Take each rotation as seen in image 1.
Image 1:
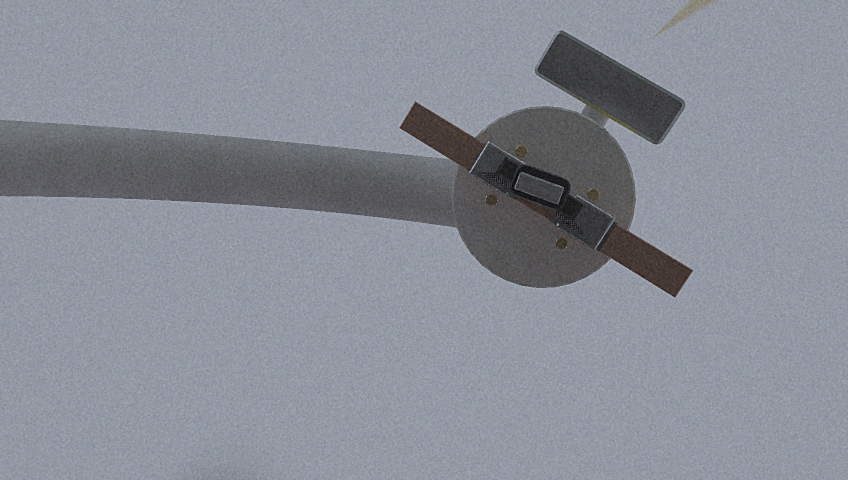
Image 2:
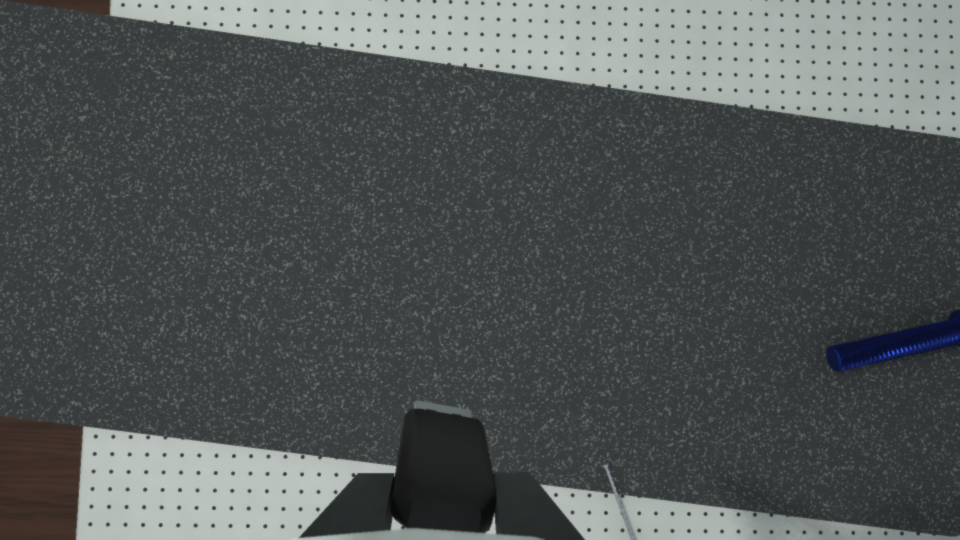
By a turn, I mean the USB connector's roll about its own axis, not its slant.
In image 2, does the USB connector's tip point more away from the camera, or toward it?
away

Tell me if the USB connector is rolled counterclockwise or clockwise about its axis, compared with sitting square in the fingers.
counterclockwise
